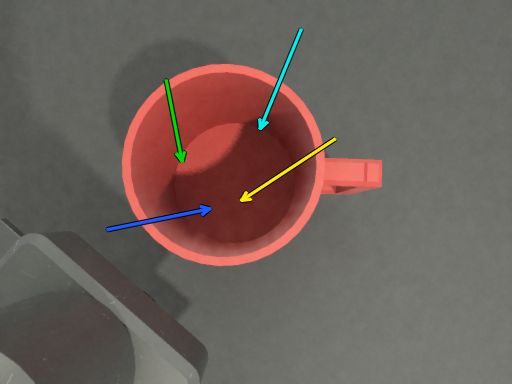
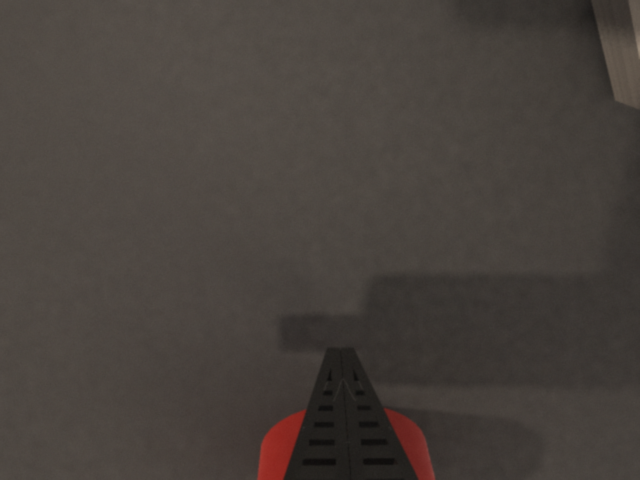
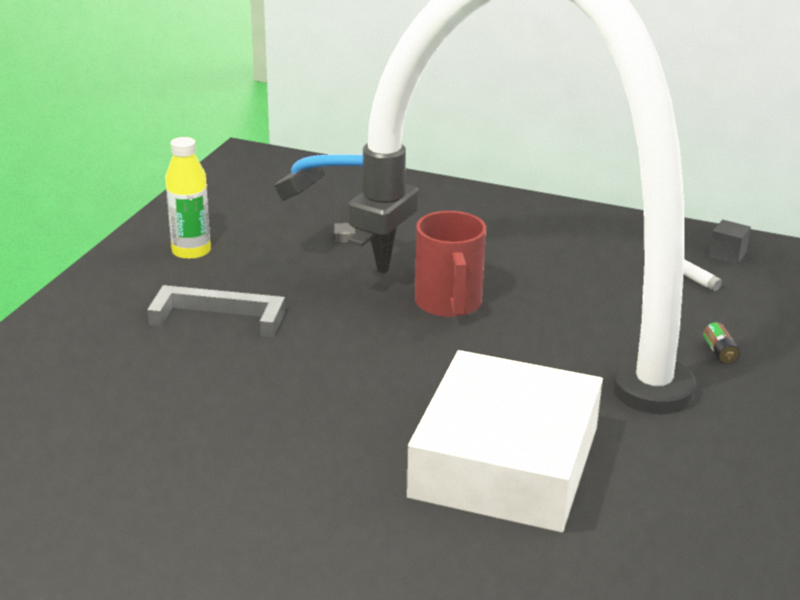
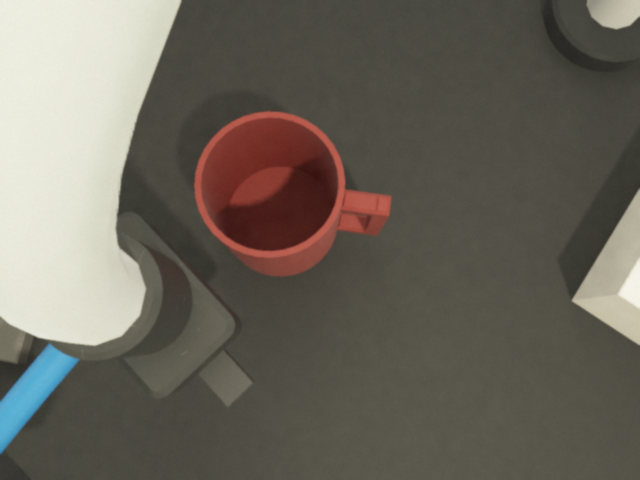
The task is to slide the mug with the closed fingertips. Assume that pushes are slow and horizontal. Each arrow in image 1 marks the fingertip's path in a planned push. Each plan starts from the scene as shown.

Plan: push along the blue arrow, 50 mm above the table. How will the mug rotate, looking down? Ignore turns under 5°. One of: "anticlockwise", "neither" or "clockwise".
anticlockwise

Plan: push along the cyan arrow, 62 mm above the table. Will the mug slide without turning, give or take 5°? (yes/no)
yes
